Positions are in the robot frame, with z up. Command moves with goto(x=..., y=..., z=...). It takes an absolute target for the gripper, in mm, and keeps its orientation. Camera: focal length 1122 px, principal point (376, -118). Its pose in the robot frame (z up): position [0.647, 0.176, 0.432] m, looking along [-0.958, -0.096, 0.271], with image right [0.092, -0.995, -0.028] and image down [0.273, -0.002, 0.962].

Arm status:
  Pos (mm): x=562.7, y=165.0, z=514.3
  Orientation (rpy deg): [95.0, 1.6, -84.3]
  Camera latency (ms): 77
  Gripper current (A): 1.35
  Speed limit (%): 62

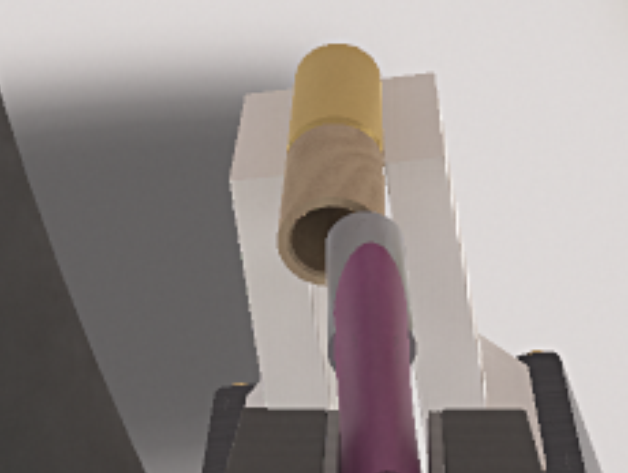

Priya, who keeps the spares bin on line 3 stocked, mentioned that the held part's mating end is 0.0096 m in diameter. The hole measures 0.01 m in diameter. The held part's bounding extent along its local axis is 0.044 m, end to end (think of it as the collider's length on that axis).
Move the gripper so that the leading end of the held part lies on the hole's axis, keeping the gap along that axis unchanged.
goto(x=562.4, y=169.0, z=514.7)
